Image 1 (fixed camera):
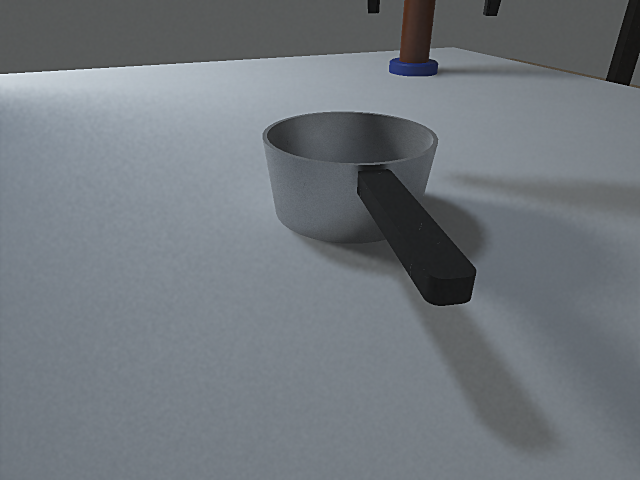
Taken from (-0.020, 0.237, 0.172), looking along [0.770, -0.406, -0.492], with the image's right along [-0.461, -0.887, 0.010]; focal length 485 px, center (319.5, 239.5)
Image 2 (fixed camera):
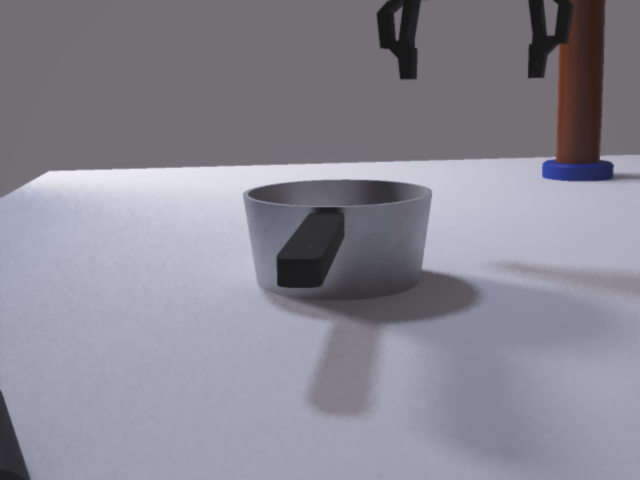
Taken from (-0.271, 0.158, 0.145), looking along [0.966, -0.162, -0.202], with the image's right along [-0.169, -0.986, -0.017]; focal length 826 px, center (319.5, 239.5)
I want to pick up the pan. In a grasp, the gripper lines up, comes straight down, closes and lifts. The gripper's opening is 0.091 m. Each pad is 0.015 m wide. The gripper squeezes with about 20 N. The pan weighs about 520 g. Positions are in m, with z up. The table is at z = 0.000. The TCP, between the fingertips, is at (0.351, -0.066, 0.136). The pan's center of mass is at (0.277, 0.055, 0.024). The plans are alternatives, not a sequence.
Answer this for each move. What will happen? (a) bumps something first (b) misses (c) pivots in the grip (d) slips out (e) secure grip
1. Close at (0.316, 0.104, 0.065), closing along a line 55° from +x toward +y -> b
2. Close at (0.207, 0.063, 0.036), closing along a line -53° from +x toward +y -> a
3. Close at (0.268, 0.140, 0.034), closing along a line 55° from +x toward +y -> a
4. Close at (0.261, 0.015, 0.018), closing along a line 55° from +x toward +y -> e
